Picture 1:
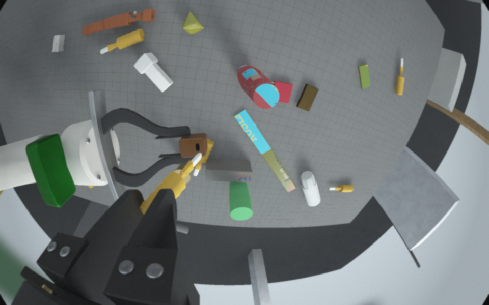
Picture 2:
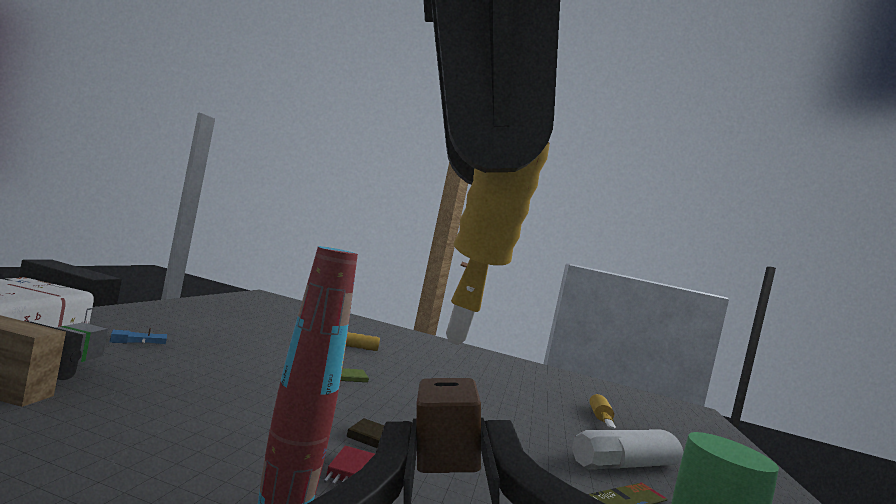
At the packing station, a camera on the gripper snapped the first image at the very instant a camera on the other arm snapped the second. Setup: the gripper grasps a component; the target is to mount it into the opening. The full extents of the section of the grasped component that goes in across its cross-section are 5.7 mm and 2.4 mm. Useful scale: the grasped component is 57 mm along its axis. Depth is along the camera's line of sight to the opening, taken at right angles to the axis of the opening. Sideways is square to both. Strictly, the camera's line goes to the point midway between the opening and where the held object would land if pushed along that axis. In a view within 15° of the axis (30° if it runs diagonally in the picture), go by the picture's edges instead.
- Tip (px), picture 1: (200, 154)
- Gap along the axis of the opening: 10.3 mm
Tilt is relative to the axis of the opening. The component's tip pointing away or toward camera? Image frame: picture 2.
away
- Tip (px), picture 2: (453, 342)
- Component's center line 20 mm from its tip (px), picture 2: (473, 280)
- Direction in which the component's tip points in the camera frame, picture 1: [0.33, -0.55, 0.77]
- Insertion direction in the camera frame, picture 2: [0.00, 1.00, 0.02]
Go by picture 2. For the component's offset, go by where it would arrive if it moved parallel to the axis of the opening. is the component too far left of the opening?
no
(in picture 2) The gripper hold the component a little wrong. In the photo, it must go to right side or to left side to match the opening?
Left side
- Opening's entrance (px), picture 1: (197, 147)
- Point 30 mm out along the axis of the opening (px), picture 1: (191, 163)
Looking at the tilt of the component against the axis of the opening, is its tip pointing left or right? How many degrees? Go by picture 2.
14 deg left
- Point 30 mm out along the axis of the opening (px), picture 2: (445, 269)
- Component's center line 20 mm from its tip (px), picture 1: (184, 172)
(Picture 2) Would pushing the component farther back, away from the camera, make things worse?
Yes
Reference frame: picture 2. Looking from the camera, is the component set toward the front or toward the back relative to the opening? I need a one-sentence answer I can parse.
It is set toward the back.
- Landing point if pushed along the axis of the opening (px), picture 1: (202, 149)
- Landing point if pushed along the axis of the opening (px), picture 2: (454, 380)
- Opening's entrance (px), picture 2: (446, 384)
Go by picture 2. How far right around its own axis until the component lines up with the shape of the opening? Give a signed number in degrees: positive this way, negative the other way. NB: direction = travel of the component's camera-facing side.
+14
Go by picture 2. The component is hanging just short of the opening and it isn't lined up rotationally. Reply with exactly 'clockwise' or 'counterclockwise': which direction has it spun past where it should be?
clockwise
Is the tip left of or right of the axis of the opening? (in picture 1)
Right
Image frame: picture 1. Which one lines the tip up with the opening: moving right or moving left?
Left
